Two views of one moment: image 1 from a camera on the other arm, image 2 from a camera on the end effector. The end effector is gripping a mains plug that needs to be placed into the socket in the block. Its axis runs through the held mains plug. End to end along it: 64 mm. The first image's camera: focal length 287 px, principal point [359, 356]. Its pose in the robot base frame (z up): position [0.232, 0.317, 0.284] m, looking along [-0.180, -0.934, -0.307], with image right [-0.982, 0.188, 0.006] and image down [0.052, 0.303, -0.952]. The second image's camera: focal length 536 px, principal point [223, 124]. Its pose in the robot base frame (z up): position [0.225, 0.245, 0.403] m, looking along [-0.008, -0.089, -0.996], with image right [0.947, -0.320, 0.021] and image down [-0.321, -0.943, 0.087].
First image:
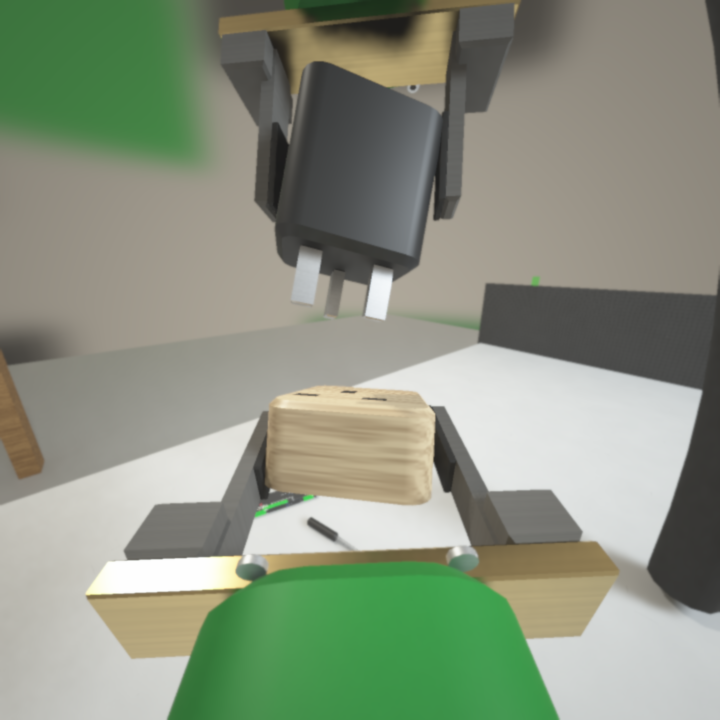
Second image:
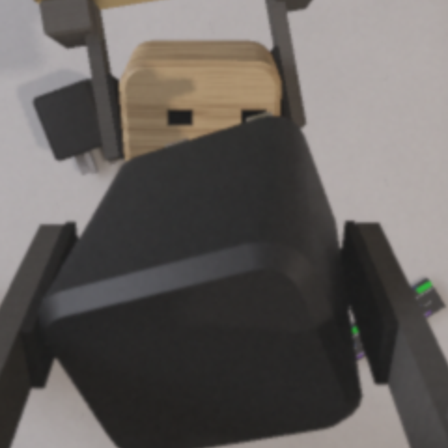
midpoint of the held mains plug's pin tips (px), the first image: [333, 315]
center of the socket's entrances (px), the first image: [345, 393]
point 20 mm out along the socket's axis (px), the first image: [348, 337]
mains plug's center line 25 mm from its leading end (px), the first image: [346, 241]
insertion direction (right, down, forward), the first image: [-0.05, 1.00, -0.02]
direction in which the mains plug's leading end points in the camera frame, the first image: [-0.17, 0.99, 0.00]
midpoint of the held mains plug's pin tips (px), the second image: [233, 165]
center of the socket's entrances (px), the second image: [217, 146]
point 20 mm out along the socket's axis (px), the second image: [217, 179]
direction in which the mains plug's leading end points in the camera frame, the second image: [0.10, -0.41, 0.91]
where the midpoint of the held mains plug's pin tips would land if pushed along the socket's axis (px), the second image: [230, 123]
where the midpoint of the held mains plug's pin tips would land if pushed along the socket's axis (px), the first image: [329, 395]

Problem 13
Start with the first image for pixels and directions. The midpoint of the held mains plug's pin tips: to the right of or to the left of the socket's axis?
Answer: left

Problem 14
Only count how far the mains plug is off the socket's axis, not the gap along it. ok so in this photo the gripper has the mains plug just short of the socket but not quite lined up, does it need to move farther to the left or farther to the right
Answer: farther to the right

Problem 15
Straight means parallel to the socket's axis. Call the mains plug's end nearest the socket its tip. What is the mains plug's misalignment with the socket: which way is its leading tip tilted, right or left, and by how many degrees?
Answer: Left, 7 degrees

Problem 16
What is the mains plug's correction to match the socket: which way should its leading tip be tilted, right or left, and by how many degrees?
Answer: Right, 7 degrees

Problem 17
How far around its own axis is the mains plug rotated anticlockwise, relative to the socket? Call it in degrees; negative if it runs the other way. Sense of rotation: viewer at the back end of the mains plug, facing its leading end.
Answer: 22

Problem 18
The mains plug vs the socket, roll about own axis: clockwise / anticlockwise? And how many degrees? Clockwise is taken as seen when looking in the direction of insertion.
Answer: 22 deg anticlockwise

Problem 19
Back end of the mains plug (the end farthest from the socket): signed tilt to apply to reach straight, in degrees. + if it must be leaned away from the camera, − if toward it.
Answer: 2°

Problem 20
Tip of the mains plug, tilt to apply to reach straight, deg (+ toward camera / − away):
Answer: 2°

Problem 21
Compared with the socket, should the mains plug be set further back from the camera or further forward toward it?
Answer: Further back

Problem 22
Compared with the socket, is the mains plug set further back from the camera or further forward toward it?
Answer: Further forward

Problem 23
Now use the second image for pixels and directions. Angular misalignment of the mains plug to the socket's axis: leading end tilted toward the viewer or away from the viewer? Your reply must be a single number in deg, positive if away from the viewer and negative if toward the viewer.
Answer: 0
